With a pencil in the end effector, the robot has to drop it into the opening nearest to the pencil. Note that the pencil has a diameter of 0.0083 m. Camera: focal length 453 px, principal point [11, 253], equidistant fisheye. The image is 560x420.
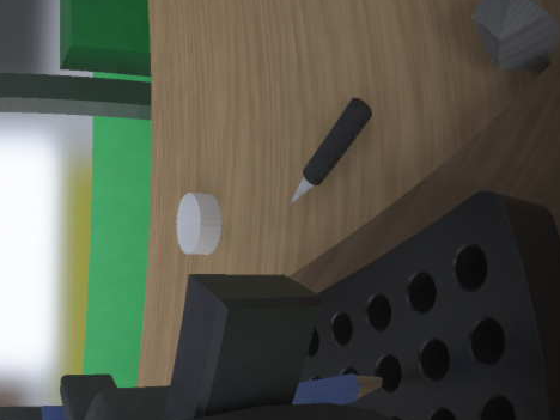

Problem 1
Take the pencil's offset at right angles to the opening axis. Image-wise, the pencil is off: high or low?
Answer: Low
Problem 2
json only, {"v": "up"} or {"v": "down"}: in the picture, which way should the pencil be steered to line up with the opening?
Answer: {"v": "up"}
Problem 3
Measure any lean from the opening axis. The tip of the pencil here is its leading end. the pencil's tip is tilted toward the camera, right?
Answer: no
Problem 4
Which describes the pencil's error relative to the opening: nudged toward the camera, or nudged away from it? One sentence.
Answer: It's nudged toward the camera.
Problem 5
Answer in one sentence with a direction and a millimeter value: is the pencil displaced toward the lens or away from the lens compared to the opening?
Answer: It is displaced 2 mm toward the lens.
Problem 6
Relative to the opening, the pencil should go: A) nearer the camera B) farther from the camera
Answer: B
